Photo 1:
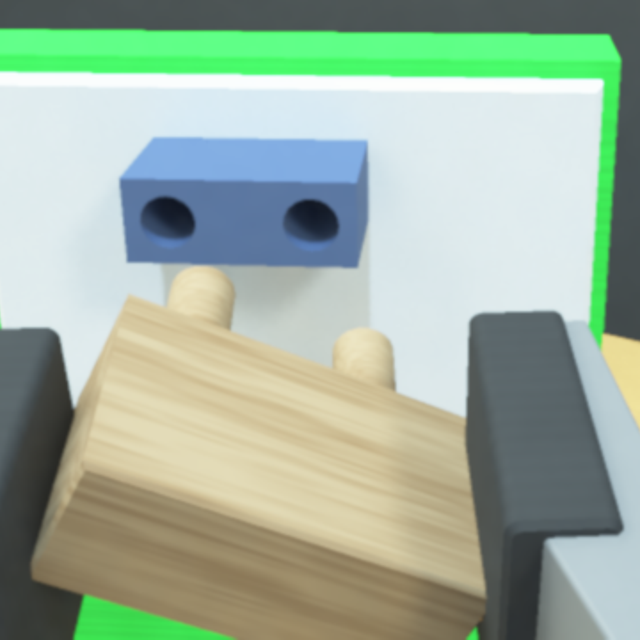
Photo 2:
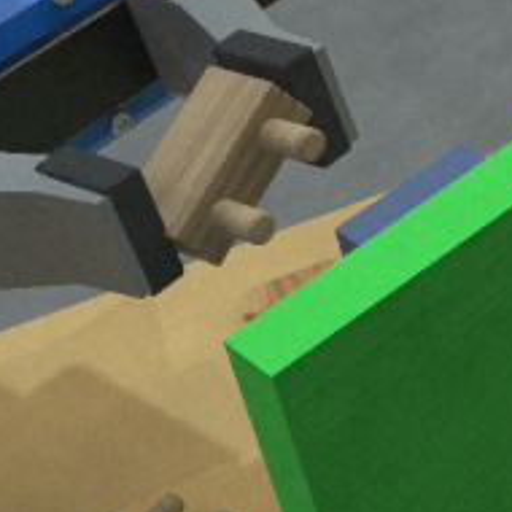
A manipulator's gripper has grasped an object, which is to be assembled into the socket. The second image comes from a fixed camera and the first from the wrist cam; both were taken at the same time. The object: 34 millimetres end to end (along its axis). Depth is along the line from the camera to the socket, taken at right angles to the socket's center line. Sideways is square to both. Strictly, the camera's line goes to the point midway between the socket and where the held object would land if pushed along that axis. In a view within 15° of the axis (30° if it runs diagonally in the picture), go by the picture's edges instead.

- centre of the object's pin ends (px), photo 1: [284, 319]
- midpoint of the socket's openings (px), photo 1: [239, 223]
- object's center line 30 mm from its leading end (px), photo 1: [269, 553]
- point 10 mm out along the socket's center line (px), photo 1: [221, 258]
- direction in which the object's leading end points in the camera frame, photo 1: [-0.04, -0.48, 0.87]
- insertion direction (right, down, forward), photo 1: [0.07, -0.34, 0.94]
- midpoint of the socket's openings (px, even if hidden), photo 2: [405, 208]
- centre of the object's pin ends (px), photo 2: [288, 187]
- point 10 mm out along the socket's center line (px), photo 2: [373, 187]
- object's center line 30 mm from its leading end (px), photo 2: [193, 157]
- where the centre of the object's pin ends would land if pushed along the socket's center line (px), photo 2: [364, 237]
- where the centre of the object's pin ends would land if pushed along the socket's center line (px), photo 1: [315, 227]
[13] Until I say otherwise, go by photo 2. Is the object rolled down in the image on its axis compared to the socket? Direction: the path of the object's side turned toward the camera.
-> yes
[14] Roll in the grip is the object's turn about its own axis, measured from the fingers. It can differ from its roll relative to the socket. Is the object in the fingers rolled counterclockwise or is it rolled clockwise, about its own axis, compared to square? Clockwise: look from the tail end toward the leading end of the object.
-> clockwise
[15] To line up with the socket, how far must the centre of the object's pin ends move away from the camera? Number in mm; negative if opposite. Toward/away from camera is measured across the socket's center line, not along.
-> 4
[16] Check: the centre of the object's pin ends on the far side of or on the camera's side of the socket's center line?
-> camera's side
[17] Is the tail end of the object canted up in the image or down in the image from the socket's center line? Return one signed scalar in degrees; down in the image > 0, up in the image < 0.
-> 10.0
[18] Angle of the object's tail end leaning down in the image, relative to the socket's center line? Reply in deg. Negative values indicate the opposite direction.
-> 10.0
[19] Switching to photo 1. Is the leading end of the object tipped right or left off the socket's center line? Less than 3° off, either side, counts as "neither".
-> left
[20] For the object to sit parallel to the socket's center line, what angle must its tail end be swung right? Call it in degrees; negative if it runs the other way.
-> -9.3
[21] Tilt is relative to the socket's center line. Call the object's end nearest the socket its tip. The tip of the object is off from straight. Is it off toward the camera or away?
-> toward
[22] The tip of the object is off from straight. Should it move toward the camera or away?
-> away
